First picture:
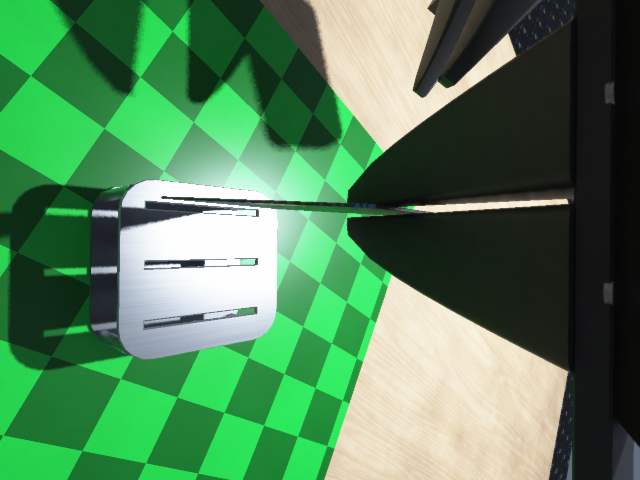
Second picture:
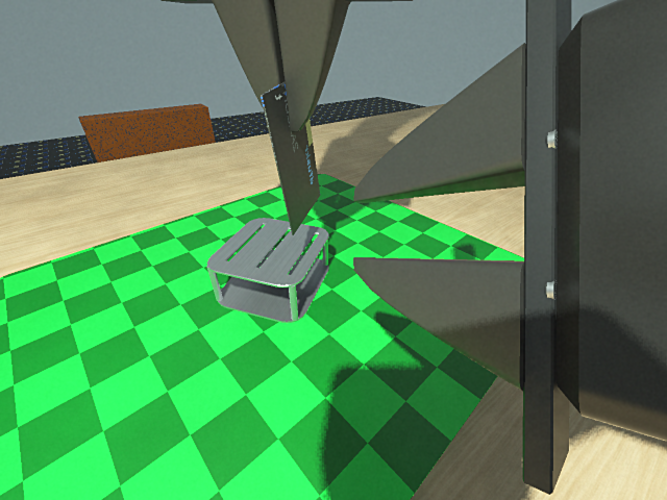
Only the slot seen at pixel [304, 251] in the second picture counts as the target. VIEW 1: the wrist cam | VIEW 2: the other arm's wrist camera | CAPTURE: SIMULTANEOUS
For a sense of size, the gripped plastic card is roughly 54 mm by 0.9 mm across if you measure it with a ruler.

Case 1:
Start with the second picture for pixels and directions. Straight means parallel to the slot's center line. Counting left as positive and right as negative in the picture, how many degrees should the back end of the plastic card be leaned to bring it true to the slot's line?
-7°
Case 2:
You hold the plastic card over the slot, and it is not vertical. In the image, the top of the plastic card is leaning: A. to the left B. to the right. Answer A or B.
A
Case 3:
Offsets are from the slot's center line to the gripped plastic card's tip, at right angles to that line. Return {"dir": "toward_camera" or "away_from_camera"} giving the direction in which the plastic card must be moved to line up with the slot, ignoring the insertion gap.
{"dir": "toward_camera"}
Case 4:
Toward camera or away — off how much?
7.6 mm away from the camera.
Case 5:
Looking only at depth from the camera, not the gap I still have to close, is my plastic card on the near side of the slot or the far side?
It's on the far side.
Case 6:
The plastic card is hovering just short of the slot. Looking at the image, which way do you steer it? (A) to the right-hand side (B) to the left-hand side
B
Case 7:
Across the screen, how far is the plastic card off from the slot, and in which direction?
3.9 mm to the right
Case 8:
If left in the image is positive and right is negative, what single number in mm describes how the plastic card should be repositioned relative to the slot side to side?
+3.9 mm
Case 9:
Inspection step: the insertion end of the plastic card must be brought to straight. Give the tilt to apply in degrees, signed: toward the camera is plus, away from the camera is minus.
3°
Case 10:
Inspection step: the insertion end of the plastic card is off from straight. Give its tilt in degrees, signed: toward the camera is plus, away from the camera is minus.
-3°
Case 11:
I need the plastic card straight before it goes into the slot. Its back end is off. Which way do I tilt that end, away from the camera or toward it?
Away from the camera.
